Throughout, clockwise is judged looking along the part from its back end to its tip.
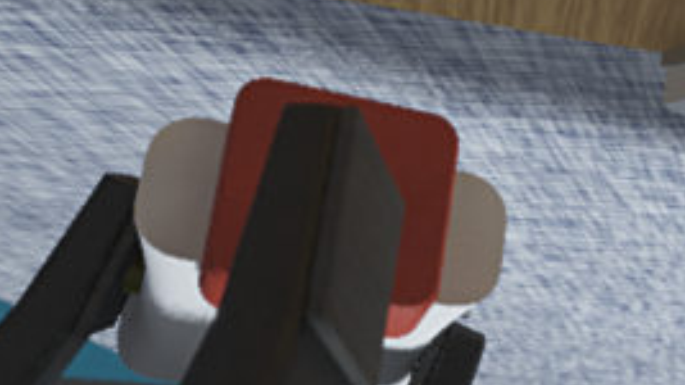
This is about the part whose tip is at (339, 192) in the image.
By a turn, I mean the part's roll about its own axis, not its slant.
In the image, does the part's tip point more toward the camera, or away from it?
toward
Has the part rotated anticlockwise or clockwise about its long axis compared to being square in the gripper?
clockwise
